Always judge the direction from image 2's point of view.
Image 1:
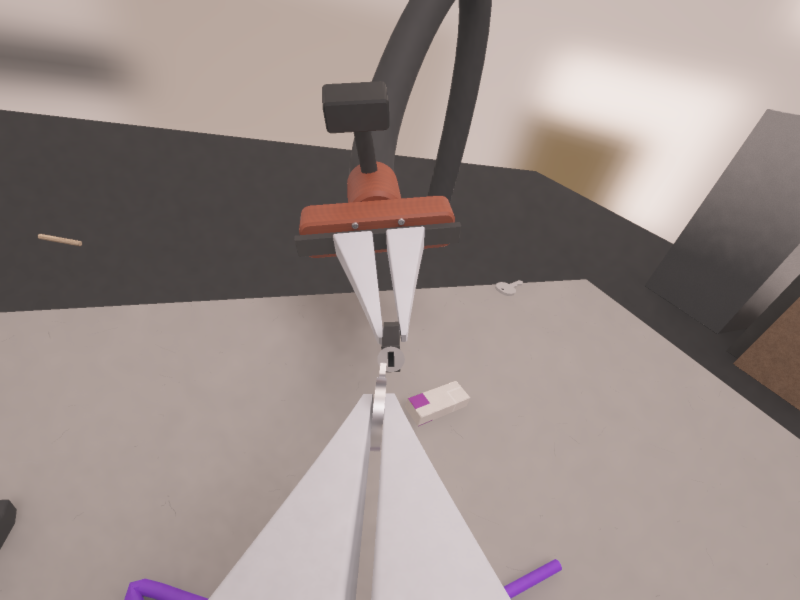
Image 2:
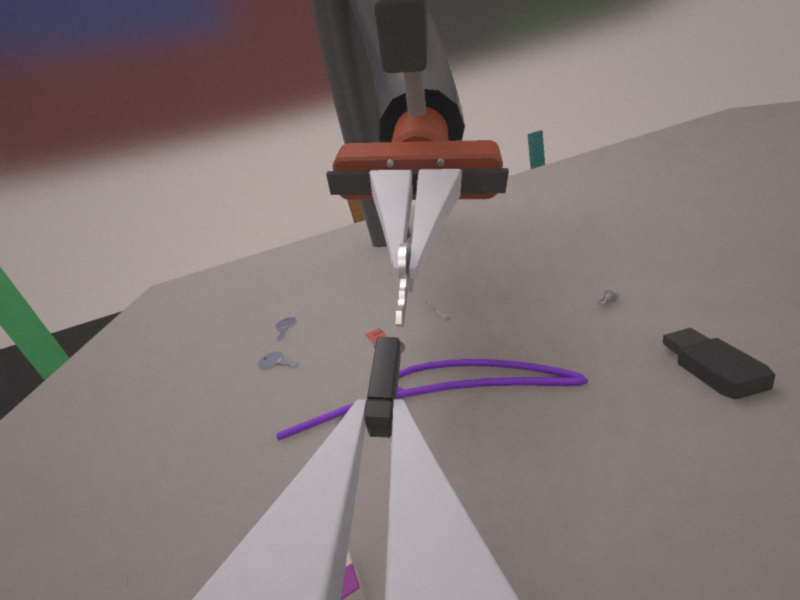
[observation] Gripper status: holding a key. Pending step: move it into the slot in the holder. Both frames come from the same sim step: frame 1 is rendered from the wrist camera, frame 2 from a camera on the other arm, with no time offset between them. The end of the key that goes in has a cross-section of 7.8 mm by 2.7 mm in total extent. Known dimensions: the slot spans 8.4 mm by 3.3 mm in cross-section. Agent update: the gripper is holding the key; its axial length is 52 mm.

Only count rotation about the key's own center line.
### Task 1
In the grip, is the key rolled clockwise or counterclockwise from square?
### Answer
counterclockwise

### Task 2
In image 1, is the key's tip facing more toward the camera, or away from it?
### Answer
away

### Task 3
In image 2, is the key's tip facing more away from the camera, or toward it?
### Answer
toward
